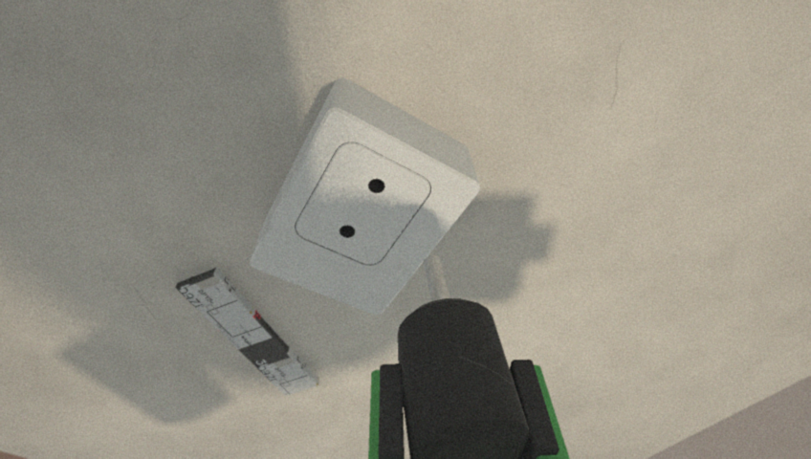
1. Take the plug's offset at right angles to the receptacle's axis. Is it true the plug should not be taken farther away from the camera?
Yes
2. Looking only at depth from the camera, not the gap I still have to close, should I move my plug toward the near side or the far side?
Toward the near side.
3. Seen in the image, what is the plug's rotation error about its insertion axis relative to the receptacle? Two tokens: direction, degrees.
anticlockwise 31.7
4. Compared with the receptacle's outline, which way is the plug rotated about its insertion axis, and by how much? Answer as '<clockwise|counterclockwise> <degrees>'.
counterclockwise 31.7
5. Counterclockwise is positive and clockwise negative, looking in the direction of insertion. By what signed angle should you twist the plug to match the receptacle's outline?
-31.7°
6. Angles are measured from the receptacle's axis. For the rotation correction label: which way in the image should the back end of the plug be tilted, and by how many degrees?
Left, 5.7°
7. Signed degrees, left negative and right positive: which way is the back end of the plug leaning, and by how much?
+5.7°
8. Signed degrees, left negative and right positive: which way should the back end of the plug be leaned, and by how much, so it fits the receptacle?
-5.7°
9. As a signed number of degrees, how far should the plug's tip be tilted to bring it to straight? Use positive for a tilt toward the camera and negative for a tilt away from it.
-7.6°
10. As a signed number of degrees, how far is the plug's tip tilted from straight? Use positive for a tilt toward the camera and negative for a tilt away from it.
+7.6°
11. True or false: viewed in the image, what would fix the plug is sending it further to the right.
False
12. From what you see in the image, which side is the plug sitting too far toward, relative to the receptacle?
The right
